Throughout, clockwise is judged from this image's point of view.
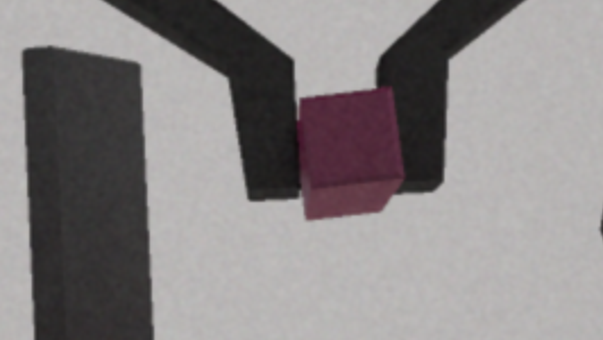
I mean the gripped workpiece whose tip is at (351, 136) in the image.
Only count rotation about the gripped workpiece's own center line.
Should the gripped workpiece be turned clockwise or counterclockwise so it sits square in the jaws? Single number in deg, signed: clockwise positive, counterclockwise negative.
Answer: 4.0

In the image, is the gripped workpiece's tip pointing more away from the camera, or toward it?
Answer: Toward

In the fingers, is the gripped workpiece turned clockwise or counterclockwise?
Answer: Counterclockwise
